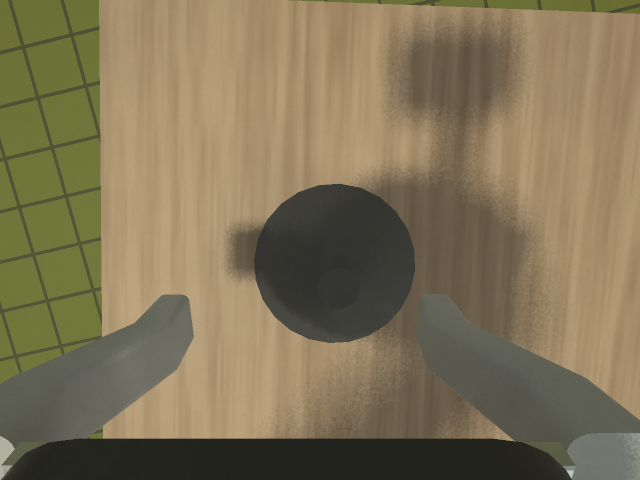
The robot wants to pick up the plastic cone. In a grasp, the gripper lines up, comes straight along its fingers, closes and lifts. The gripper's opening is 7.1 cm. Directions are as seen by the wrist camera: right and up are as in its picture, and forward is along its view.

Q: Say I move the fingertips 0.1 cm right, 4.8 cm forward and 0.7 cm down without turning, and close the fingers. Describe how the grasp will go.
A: It slips out of the fingers as they lift.

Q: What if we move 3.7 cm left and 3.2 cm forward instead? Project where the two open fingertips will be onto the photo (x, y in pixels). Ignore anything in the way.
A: (121, 303) and (302, 302)

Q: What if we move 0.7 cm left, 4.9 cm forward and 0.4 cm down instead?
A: (209, 307) and (374, 307)

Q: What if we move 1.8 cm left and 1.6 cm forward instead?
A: (154, 310) and (355, 309)

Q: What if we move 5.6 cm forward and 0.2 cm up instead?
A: (229, 291) and (388, 290)

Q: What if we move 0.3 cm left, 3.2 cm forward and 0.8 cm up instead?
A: (208, 282) and (391, 282)

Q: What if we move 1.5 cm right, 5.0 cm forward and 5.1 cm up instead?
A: (262, 179) and (426, 178)

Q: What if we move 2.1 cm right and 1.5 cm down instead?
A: (257, 365) and (482, 364)

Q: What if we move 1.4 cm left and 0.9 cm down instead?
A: (148, 346) and (373, 345)
